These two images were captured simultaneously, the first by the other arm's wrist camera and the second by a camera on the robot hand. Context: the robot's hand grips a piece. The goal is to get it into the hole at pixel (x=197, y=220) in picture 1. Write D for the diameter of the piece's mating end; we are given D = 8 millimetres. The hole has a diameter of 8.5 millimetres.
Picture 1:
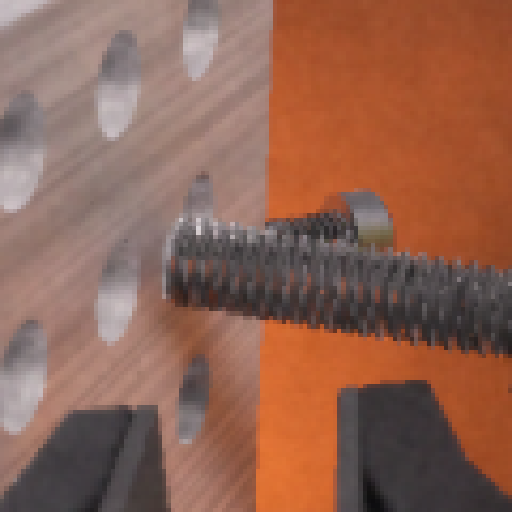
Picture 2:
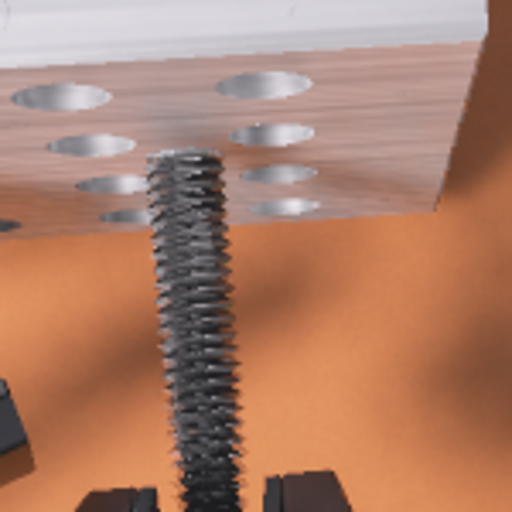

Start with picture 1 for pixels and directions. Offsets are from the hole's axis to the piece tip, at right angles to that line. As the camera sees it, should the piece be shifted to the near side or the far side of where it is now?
the far side
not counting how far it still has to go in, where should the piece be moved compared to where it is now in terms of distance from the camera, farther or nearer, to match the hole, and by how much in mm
farther, 7.9 mm
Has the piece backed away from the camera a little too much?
No
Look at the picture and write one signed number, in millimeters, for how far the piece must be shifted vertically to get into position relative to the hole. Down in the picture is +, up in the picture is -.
-3.6 mm
